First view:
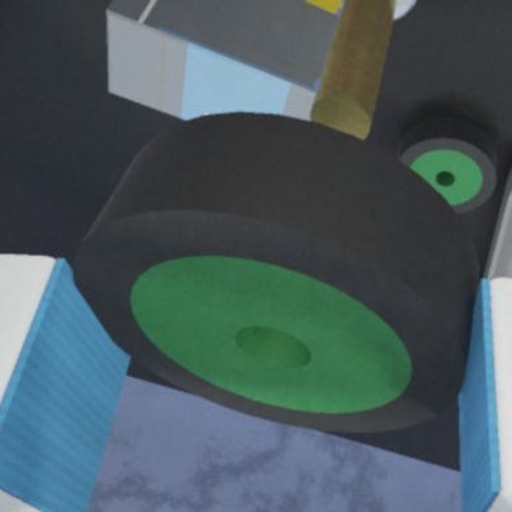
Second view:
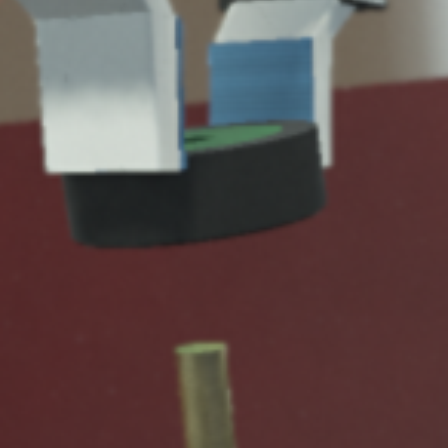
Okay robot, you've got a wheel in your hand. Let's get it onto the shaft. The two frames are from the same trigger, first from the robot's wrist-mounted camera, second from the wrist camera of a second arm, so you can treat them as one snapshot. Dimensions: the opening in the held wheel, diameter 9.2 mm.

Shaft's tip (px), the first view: (340, 121)
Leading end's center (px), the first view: (306, 254)
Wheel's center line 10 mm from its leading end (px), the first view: (284, 317)
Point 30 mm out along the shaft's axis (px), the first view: (298, 284)
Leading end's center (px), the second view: (200, 221)
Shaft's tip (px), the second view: (200, 347)
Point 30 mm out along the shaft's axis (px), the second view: (182, 182)
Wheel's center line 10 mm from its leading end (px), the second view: (192, 165)
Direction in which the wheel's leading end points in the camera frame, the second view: [0.12, 0.97, 0.21]
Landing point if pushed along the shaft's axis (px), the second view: (213, 348)
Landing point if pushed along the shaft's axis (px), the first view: (336, 137)

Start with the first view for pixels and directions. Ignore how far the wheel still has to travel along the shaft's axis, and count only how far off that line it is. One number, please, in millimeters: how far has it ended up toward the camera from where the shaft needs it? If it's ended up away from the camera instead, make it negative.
-3 mm

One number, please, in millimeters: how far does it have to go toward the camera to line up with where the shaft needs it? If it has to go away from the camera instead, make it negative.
+3 mm

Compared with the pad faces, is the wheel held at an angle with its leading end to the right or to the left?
Right

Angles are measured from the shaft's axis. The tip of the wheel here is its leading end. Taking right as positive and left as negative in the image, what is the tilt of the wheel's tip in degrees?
4°

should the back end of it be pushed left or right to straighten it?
right

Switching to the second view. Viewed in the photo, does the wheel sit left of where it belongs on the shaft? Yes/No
No

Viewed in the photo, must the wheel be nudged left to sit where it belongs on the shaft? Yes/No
Yes
